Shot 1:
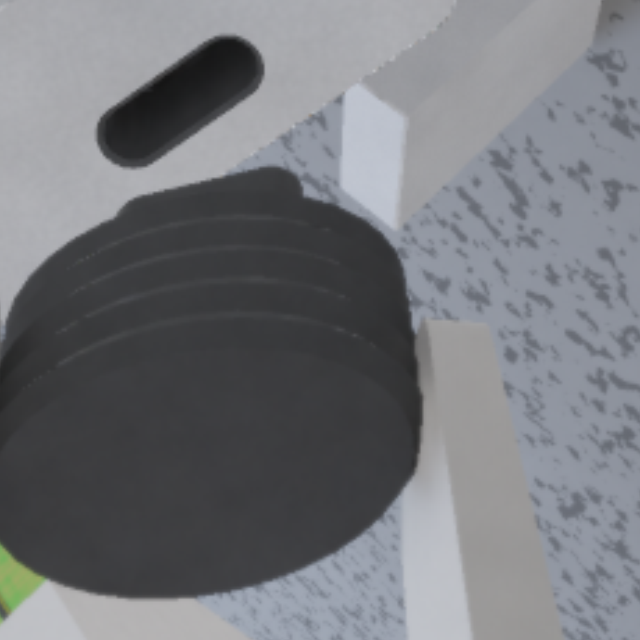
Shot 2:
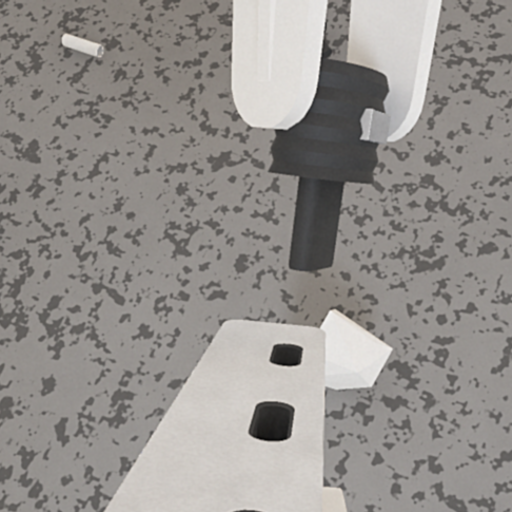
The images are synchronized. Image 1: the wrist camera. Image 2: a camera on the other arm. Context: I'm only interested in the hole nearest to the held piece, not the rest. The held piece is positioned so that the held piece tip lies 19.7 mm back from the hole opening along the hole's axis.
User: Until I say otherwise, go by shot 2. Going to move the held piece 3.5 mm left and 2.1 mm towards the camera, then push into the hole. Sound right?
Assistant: Not yet. Turn the held piece 23° counterclockwise, as seen from its back end. Then make that move, and push it straight in.
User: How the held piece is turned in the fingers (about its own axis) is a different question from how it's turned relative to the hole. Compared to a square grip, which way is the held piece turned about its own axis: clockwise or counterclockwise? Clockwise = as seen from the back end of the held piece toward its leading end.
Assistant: counterclockwise
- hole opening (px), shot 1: (179, 102)
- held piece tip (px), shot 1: (208, 205)
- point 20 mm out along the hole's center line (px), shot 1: (164, 190)
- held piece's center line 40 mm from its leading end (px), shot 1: (197, 475)
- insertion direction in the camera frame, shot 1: [0.02, -0.34, 0.94]
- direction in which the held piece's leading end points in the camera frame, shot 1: [-0.01, -0.36, 0.93]
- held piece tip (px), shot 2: (310, 267)
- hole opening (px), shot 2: (286, 354)
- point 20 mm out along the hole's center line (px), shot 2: (294, 265)
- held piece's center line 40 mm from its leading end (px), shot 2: (336, 70)
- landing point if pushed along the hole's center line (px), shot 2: (302, 353)
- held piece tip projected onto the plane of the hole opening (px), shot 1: (218, 117)
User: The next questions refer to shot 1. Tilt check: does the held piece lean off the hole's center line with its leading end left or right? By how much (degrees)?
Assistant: left, 2°
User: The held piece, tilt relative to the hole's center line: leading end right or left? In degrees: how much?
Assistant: left, 2°
